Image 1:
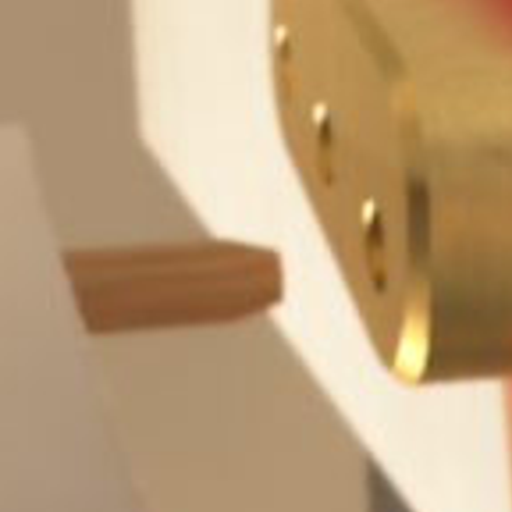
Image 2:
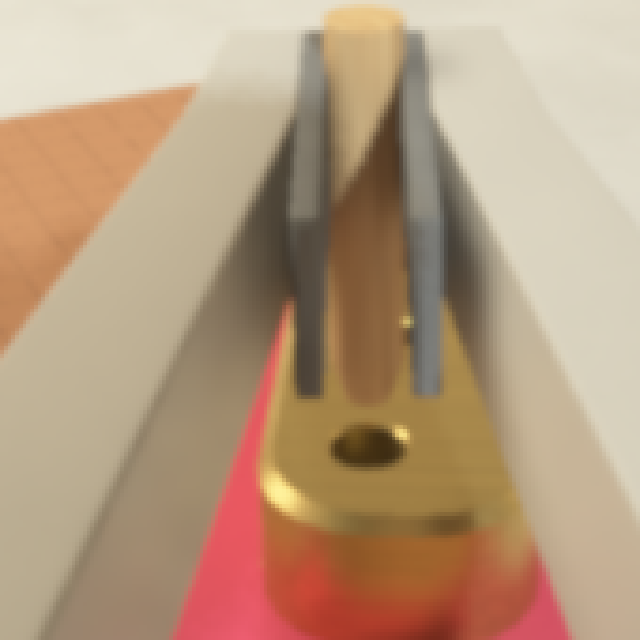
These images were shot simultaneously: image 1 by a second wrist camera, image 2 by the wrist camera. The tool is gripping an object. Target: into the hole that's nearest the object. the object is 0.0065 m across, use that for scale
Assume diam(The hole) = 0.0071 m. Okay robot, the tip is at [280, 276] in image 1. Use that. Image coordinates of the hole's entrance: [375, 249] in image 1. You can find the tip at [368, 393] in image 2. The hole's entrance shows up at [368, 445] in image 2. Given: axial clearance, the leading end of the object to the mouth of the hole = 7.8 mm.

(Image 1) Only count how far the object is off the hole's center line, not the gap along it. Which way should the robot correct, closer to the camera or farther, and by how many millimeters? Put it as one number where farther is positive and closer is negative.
+3.4 mm
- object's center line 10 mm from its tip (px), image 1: [145, 287]
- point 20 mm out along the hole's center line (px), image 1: [112, 270]
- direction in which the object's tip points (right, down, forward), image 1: [1.00, -0.08, -0.02]
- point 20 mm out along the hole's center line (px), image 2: [365, 249]
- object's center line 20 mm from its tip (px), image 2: [365, 186]
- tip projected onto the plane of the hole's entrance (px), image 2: [369, 469]
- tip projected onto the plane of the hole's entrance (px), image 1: [385, 267]
